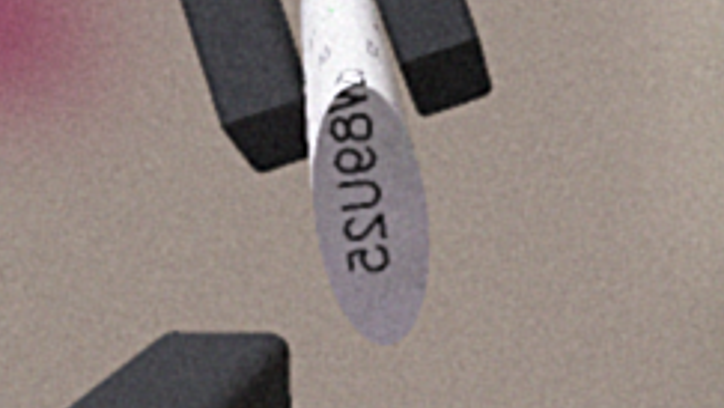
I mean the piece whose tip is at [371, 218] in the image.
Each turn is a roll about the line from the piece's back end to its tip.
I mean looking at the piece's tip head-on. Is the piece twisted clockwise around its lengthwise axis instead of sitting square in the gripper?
yes
